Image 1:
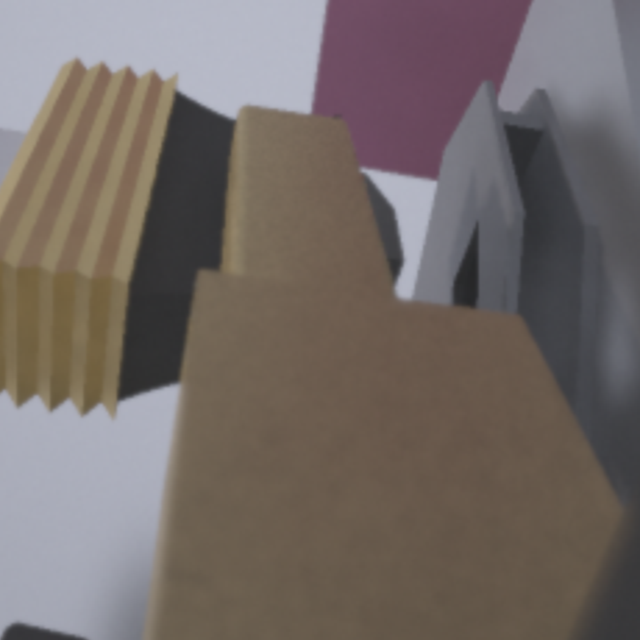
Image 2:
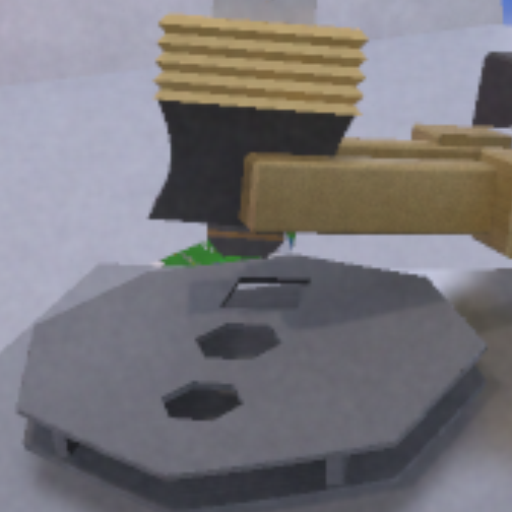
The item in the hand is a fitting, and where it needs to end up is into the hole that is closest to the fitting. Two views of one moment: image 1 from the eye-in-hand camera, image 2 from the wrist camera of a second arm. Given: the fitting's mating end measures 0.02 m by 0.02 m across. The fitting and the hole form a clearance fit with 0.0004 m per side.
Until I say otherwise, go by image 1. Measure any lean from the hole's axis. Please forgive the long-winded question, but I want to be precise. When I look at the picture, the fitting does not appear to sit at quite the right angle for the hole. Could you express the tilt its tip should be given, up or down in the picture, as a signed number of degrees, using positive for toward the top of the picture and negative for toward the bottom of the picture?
-2.7°
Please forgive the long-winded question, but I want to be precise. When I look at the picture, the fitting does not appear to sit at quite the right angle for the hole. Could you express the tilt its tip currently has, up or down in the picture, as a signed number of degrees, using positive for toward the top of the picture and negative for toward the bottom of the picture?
+2.7°
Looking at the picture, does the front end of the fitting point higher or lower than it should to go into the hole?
higher
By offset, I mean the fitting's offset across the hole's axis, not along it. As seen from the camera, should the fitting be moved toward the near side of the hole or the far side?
near
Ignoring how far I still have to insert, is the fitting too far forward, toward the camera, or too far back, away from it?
It's too far back.
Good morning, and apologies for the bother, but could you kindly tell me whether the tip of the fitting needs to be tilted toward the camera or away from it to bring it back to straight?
Toward
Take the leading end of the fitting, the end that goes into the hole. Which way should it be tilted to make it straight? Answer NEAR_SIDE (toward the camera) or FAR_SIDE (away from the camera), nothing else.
NEAR_SIDE
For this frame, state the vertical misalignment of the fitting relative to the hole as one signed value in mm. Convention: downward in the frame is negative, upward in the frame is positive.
+5.0 mm
